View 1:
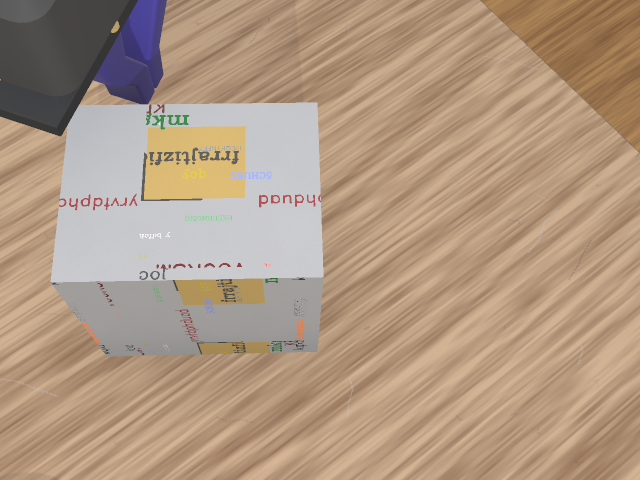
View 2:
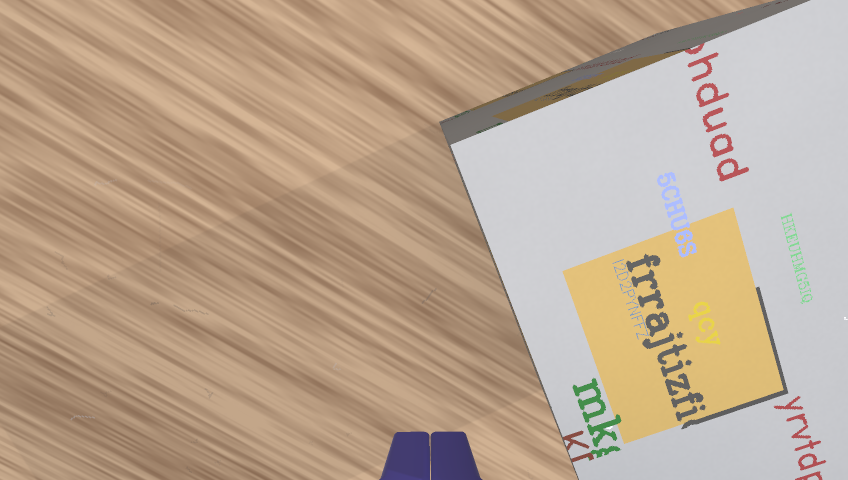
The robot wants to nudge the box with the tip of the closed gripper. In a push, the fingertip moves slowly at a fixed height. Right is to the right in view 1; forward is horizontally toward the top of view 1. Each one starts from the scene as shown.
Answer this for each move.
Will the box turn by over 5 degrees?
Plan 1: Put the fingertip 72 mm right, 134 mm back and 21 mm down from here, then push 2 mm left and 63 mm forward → Yes.
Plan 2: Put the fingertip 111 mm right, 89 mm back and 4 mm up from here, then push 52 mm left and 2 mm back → Yes.
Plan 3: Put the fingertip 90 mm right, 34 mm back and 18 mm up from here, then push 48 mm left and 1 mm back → Yes.
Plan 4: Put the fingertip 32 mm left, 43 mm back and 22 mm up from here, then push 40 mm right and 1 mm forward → Yes.
